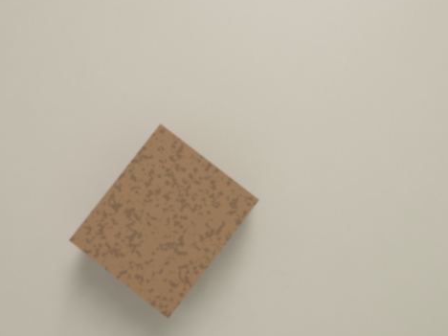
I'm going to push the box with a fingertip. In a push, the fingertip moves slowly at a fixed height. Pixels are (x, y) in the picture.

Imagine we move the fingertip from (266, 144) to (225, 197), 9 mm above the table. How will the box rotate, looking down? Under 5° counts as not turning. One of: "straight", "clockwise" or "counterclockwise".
clockwise
